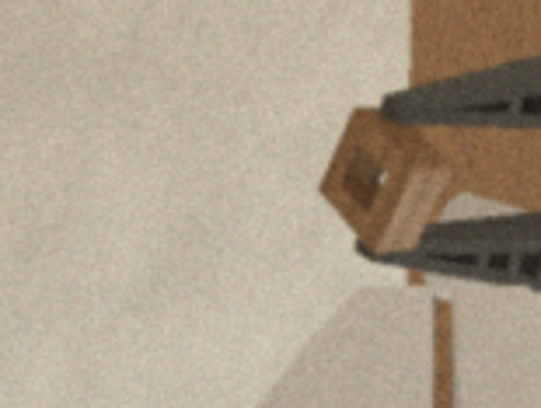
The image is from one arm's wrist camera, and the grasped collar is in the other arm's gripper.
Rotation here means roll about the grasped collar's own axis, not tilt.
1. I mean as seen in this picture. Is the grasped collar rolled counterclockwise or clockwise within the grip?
clockwise
